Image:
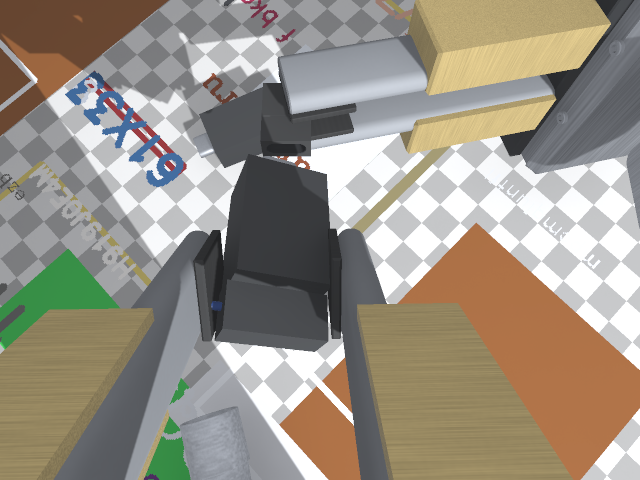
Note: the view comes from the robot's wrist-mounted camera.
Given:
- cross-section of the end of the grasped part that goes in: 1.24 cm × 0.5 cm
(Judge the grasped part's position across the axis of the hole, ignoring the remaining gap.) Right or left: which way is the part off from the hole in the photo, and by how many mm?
Left, 2.4 mm

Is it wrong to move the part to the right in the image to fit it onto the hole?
No

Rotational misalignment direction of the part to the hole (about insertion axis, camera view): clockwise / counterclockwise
clockwise

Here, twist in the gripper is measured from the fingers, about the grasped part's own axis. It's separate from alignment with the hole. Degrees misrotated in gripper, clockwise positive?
+22°

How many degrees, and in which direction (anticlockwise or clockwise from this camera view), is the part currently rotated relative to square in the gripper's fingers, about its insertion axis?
22°, clockwise

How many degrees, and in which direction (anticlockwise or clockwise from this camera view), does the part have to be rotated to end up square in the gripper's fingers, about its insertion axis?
22°, anticlockwise

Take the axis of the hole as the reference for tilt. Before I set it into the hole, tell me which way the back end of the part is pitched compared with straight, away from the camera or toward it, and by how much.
Toward the camera by 8°

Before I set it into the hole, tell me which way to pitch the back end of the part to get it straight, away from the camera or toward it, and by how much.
Away from the camera by 8°

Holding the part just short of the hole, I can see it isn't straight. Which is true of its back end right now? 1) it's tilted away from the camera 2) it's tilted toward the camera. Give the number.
2

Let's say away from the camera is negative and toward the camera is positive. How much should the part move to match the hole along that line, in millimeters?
-1.2 mm

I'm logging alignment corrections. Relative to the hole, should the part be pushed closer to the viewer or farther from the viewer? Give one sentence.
It should be pushed farther from the viewer.

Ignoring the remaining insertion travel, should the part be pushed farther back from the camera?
Yes.
